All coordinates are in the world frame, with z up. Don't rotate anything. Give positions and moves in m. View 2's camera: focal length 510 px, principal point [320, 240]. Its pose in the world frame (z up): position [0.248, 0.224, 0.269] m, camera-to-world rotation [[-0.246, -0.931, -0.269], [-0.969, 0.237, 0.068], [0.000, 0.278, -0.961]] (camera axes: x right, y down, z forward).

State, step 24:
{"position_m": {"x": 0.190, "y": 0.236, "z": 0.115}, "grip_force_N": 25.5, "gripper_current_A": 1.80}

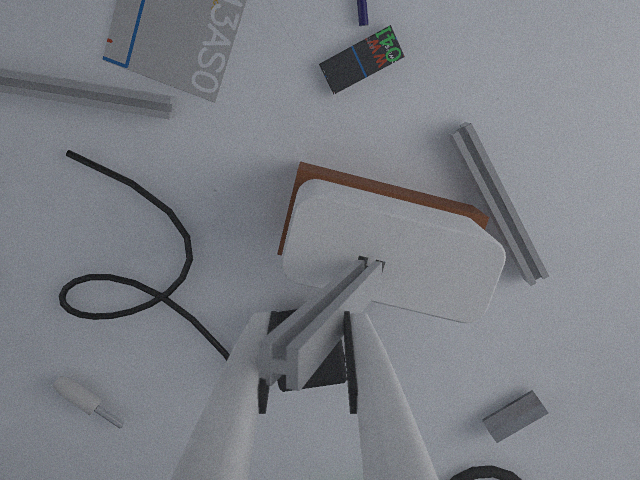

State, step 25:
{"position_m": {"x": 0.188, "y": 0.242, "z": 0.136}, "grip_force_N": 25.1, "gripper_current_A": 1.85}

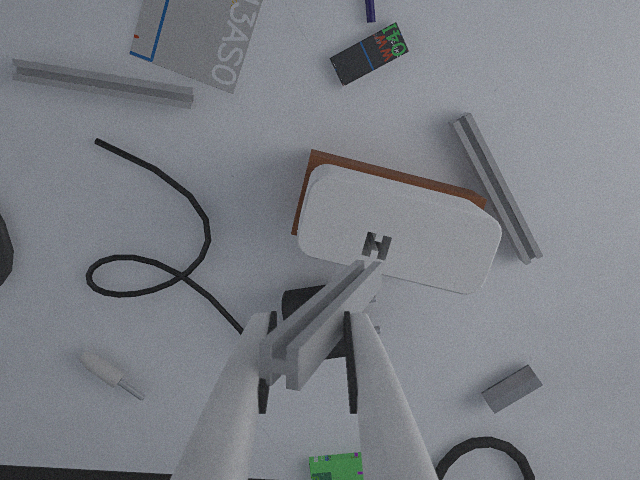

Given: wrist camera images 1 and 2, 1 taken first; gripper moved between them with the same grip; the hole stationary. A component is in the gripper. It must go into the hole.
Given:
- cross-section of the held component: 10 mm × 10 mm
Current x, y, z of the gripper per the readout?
{"x": 0.188, "y": 0.242, "z": 0.136}

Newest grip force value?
25.1 N

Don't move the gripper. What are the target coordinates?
{"x": 0.188, "y": 0.242, "z": 0.136}

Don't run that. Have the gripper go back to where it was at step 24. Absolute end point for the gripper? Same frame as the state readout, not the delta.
{"x": 0.190, "y": 0.236, "z": 0.115}
